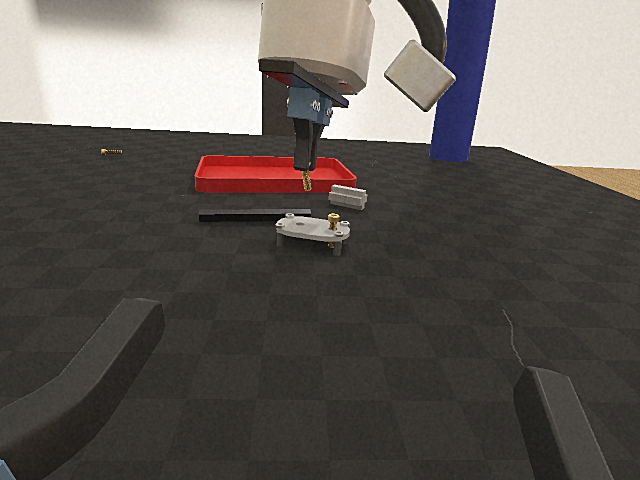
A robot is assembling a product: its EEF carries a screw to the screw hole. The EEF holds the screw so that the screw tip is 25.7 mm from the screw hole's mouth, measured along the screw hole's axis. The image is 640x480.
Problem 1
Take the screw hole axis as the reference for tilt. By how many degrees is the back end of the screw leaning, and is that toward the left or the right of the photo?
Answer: 9°, toward the left.
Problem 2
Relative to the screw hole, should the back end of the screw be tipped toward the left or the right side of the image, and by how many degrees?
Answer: Toward the right side, 9 degrees
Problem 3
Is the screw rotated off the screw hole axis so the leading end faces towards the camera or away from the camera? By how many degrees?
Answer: Hard to tell from this view: somewhere between 16° away and 51° away. A closer look or another angle would help.
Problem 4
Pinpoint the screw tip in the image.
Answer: (307, 188)
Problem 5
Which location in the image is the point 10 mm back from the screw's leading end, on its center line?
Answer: (306, 176)
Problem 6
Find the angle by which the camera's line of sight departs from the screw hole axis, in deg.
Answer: 70°
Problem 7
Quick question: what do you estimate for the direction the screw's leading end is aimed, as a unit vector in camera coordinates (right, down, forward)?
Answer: [0.09, 0.73, 0.68]
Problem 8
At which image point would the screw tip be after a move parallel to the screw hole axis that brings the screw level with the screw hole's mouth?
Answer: (306, 224)
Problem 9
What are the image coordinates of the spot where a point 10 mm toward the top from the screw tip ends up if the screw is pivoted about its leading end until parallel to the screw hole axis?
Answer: (308, 174)
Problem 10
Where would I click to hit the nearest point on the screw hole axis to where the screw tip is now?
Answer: (301, 188)
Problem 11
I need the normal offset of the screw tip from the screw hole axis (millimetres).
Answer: 4.3 mm
